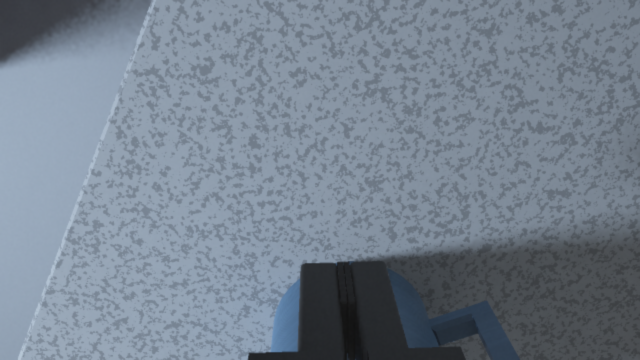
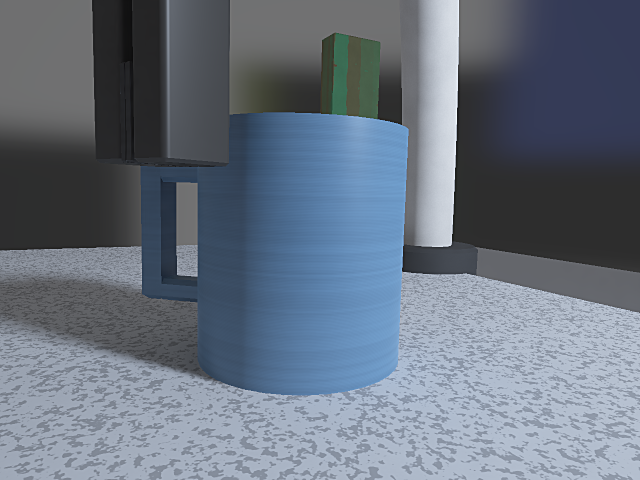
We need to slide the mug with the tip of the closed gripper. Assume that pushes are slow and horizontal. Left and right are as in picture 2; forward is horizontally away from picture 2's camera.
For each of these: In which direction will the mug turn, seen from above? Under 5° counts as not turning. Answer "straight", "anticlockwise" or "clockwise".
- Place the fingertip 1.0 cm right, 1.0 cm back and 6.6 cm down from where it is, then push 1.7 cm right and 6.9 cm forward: straight
